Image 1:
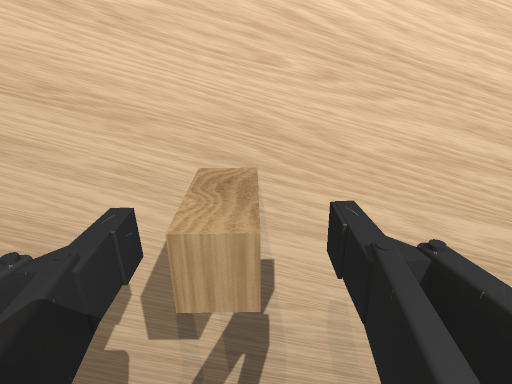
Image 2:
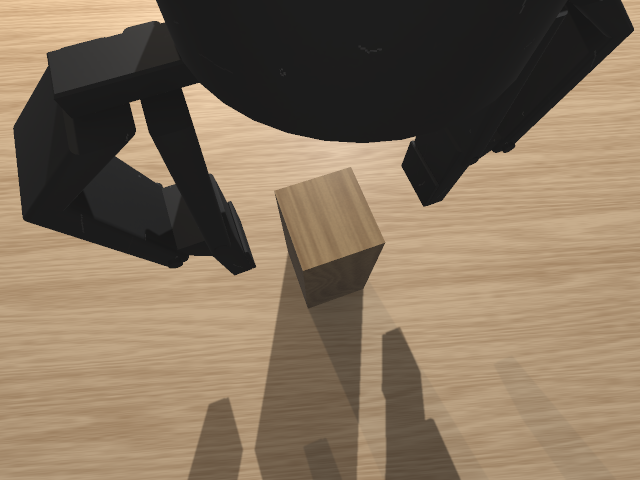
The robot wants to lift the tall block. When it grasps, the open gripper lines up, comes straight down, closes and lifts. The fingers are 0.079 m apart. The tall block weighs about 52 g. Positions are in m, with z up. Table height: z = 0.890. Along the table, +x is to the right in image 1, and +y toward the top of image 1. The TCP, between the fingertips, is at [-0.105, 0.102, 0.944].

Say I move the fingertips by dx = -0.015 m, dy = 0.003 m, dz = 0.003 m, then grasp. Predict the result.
It's held firmly, and lifts cleanly.
